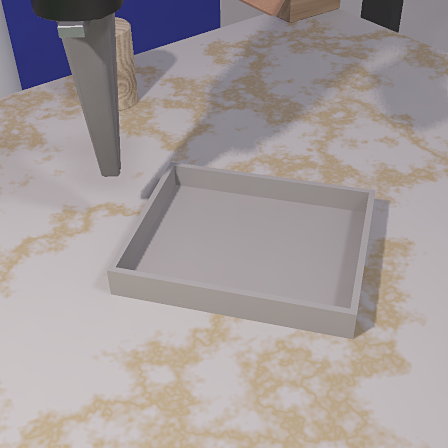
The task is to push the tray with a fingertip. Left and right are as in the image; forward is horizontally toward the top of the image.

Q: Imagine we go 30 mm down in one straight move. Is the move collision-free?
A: Yes.
